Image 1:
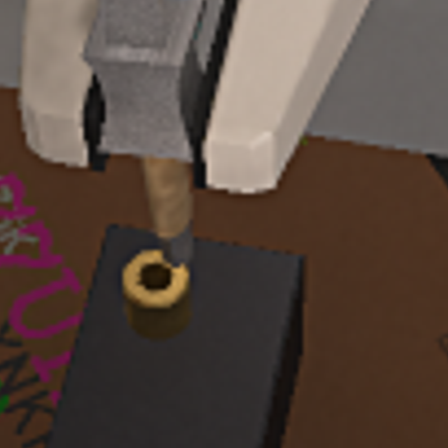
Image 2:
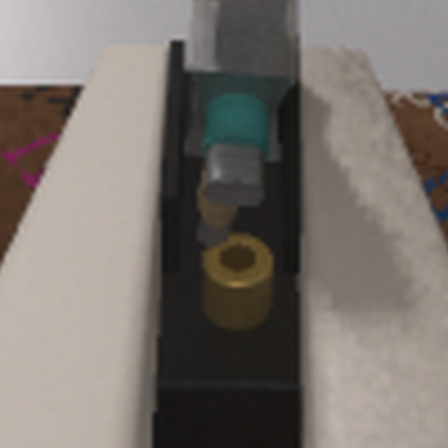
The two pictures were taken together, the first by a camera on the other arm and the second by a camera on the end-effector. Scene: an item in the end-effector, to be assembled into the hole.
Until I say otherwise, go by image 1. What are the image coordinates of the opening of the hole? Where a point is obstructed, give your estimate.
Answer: [155, 276]

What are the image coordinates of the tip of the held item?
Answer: [178, 256]

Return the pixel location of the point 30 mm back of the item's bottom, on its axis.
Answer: [146, 48]

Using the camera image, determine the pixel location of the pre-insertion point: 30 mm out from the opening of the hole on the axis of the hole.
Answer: [137, 111]

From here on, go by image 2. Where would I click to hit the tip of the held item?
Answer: [213, 234]

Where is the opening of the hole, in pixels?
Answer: [237, 257]

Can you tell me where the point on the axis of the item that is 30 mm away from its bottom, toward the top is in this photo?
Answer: [241, 52]

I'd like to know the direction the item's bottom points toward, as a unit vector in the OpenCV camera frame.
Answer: [-0.10, 0.68, 0.72]

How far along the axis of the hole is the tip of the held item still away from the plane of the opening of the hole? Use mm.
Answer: 4.2 mm

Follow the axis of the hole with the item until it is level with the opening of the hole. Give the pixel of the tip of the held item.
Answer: [212, 260]

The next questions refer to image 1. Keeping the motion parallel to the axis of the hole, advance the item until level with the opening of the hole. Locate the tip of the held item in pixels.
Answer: [180, 277]

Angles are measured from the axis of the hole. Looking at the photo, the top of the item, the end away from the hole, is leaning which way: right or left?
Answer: left

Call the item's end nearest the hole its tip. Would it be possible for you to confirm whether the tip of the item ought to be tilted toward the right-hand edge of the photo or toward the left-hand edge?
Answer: It ought to be tilted toward the left-hand edge.

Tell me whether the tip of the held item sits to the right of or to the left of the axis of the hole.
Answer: Right

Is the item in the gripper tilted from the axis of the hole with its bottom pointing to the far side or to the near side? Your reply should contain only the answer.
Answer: Near side

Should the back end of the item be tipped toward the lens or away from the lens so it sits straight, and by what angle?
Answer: Toward the lens, 9°

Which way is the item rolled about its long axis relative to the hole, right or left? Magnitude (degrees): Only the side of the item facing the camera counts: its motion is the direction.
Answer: Hard to tell from this view: somewhere between 13° left and 24° right. A closer look or another angle would help.

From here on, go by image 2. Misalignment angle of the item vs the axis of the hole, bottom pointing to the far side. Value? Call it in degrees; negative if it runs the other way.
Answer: 8
